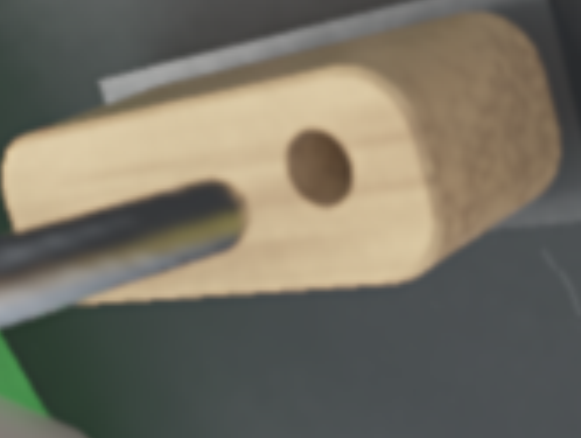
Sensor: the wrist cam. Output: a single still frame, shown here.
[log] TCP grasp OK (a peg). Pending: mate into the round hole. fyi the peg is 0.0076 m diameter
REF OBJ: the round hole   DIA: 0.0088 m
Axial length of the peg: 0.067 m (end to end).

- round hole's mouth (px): (318, 168)
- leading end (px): (239, 207)
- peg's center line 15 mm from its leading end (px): (117, 245)
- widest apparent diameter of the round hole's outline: 84 px
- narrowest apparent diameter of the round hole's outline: 65 px
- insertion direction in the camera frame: [0.68, -0.34, 0.65]
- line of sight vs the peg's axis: 51°
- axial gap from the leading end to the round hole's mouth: 13.0 mm
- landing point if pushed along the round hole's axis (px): (317, 168)
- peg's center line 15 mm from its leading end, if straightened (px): (136, 260)
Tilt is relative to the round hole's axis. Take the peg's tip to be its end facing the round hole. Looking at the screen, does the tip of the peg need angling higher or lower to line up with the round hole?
Higher
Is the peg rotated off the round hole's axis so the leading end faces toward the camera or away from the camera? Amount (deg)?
6° toward
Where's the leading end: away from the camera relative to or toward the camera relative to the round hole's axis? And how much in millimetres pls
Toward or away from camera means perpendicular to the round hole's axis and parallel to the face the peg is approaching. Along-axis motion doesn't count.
0.1 mm away
